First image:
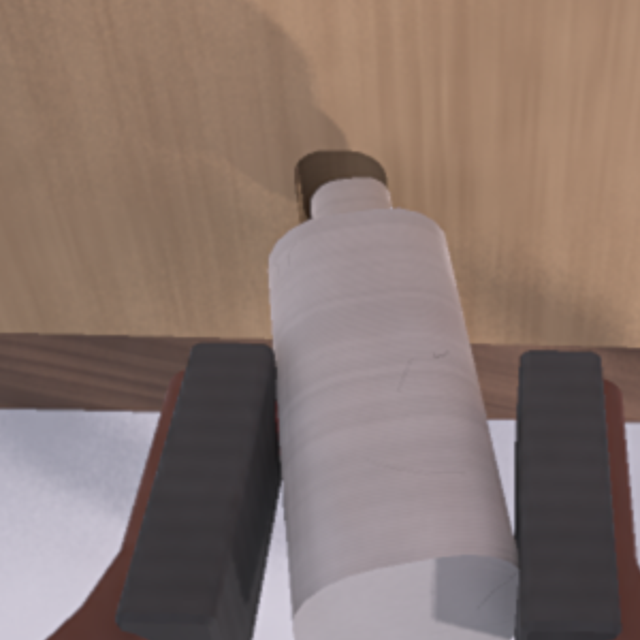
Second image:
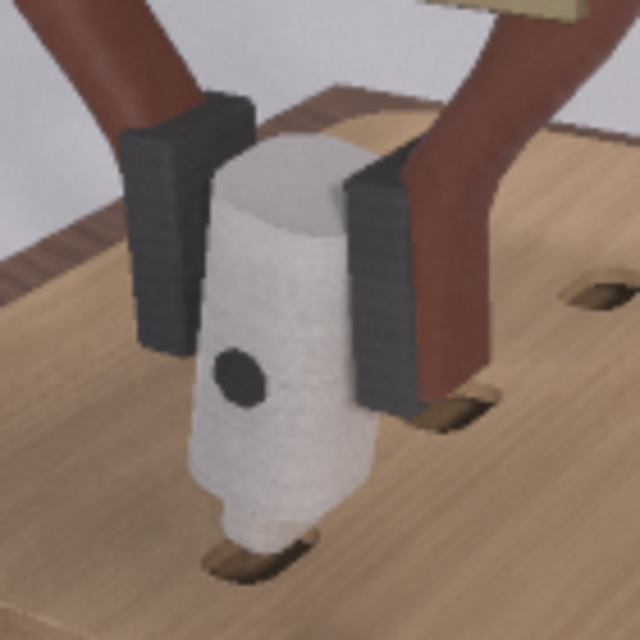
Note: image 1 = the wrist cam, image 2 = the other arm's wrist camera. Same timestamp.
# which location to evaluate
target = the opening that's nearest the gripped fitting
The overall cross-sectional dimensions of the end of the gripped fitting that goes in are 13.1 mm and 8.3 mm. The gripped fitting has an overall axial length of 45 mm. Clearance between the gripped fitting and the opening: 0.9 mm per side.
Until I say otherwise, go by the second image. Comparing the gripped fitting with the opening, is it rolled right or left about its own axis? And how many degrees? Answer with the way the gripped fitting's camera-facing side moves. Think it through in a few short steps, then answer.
Across its tip, its midline runs from [246, 505] to [302, 534]
Matched to the opening, that would run from [246, 505] to [302, 534]
So it's rolled about 0°
=> 0°
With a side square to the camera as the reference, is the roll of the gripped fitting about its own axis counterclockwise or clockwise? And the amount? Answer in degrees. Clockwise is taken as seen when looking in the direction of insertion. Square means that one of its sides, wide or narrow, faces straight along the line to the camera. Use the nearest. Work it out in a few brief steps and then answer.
Across its tip, its midline runs from [246, 505] to [302, 534]
Square to the camera, that would run from [240, 515] to [308, 523]
So it's rolled about 32° clockwise
=> clockwise, 32°
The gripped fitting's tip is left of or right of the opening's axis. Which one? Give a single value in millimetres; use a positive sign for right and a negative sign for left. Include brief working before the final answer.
Tip at [274, 519], opening at [260, 549]
Gap along the axis ≈ 3.9 mm
Pushed straight in, it lands at [276, 549]
Its miss has a component of 15.6 px right
Scale that way ≈ 8.68 px/mm
Offset = 15.6 / 8.68 = 1.8 mm
=> 1.8
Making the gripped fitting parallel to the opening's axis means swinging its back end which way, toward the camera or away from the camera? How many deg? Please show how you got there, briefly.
If it were straight, the gripped fitting would be seen about 60° from end-on
It's seen about 51° from end-on
Its back end leans 60 - 51 = 9° toward the camera, so its tip points away from the camera
=> away, 9°
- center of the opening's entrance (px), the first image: [342, 201]
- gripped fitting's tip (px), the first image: [352, 220]
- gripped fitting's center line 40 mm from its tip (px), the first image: [403, 570]
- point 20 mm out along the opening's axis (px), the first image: [317, 342]
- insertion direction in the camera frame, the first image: [0.00, -0.62, 0.78]
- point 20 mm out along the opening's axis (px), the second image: [248, 395]
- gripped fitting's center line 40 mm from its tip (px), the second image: [309, 221]
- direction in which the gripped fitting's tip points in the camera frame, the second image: [-0.09, 0.82, 0.57]
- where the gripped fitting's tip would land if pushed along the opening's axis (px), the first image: [356, 195]
